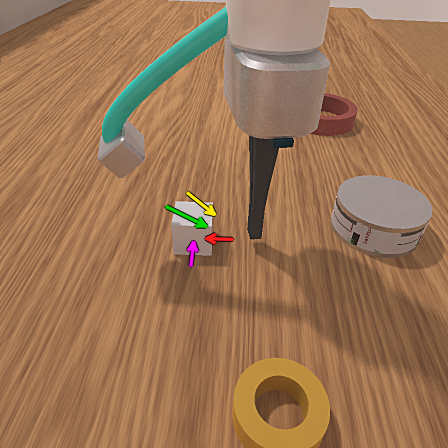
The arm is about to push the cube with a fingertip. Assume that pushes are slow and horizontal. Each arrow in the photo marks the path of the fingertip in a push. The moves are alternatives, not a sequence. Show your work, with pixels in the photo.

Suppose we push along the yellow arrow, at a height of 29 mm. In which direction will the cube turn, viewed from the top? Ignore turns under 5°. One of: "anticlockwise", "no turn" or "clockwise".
Center of mass: (193, 228)
Path: (187, 193) to (214, 214)
Looking along the push, its line passes 18 mm left of the center of mass.
Pushing on the left turns it clockwise.
Answer: clockwise

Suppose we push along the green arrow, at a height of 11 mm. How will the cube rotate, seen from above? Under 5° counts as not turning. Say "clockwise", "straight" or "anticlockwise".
Center of mass: (193, 228)
Path: (167, 206) to (205, 225)
Looking along the push, its line passes 15 mm left of the center of mass.
Pushing on the left turns it clockwise.
Answer: clockwise
